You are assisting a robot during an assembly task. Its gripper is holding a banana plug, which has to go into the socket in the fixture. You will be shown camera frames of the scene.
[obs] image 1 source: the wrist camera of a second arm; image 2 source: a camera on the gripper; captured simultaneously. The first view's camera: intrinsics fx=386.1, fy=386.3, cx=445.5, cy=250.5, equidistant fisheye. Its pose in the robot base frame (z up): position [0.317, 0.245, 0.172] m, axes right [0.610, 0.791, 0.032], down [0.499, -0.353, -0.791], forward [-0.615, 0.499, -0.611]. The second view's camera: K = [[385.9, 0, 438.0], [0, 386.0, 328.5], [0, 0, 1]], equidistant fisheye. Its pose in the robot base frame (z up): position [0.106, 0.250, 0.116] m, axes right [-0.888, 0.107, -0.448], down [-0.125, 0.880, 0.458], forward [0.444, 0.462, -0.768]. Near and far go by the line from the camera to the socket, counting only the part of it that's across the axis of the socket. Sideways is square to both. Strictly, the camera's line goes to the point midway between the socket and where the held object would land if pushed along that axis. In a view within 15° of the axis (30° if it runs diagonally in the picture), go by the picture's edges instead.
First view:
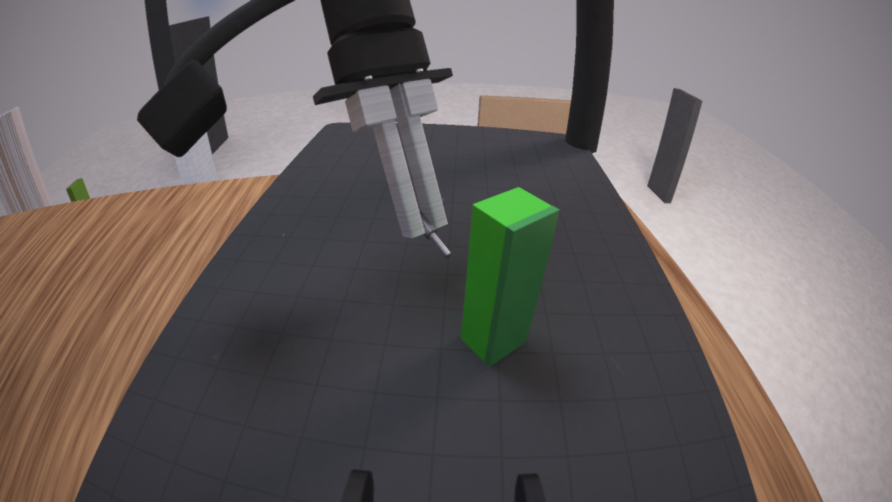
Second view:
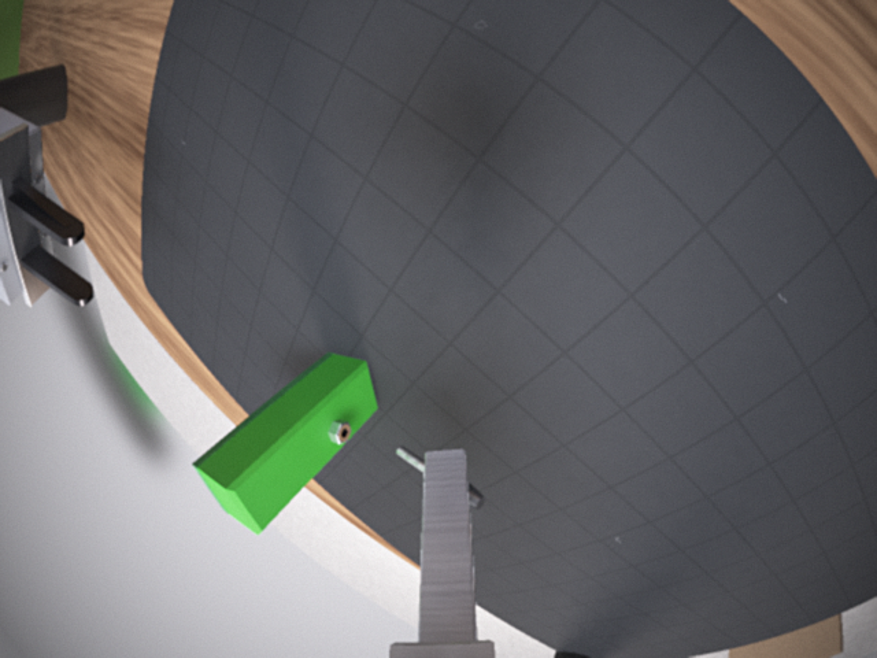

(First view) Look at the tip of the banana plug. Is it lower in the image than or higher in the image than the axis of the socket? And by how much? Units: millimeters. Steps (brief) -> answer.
Tip at [448, 255], socket at [479, 279]
Gap along the axis ≈ 27.6 mm
Pushed straight in, it lands at [479, 281]
Its miss has a component of 1.3 px toward the bottom of the picture
Scale that way ≈ 1.83 px/mm
Offset = 1.3 / 1.83 = 0.7 mm
Final answer: Lower, 0.7 mm

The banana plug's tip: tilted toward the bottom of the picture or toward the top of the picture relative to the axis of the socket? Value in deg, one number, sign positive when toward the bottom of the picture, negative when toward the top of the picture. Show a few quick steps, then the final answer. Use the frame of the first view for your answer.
Tip at [448, 255]
20 mm back along its center line: [429, 232]
If it were straight, that would be at [429, 239]
The difference has a component of 6.2 px toward the top of the picture
At about 1.62 px/mm, that's 6.2 / 1.62 = 3.8 mm
Its rear end leans asin(3.8 / 20) = 11° that way, so its tip points toward the bottom of the picture
Final answer: 11

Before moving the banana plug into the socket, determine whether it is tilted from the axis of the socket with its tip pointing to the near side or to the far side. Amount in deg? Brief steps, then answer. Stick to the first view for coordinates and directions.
Tip at [448, 255]
20 mm back along its center line: [429, 232]
If it were straight, that would be at [429, 239]
The difference has a component of 5.1 px to the near side
At about 1.07 px/mm, that's 5.1 / 1.07 = 4.8 mm
Its rear end leans asin(4.8 / 20) = 14° that way, so its tip points to the far side
Final answer: Far side, 14 deg
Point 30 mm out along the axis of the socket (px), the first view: [446, 252]
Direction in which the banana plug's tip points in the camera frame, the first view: [0.57, 0.72, -0.40]
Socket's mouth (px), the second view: [344, 433]
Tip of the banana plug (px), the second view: [399, 449]
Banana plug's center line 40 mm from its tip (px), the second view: [476, 500]
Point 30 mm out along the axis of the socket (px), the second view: [403, 453]
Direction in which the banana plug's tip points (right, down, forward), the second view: [-0.71, -0.26, 0.66]
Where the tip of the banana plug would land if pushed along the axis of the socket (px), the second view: [346, 431]

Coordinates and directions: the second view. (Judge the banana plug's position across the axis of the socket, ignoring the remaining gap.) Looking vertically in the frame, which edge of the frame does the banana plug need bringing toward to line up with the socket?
The bottom edge

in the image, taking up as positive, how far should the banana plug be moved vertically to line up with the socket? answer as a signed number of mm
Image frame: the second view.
-0.9 mm

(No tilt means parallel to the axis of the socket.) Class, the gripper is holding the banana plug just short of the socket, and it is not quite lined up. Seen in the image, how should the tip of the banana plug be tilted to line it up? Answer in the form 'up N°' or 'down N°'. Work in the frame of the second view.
down 14°

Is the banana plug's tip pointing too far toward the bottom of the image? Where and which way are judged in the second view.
No
